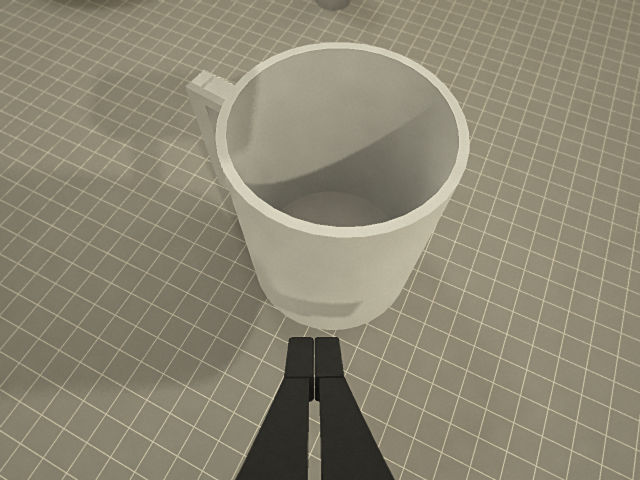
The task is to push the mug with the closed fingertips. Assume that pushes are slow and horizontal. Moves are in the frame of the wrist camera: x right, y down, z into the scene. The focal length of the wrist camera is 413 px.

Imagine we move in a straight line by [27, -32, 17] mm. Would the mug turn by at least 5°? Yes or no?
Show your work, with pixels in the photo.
The push goes from [314, 348] to [377, 261].
In the photo, it goes mostly up.
The center of mass is at [324, 208]. Projected to the push's height, it's at [324, 200].
The push's line passes right of the center of mass.
Pushing up, right of the center of mass, turns it counterclockwise.
Answer: Yes
